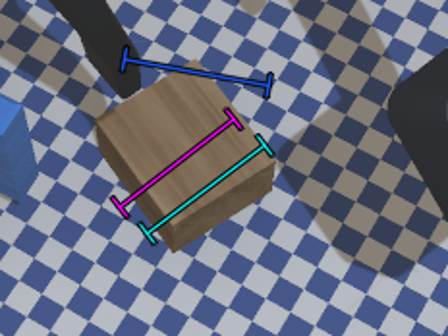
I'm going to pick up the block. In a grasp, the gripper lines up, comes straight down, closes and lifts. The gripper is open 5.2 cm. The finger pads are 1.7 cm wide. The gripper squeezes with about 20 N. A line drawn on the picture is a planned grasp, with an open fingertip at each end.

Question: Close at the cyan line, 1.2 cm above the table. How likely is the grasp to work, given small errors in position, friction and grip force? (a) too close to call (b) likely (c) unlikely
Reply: b
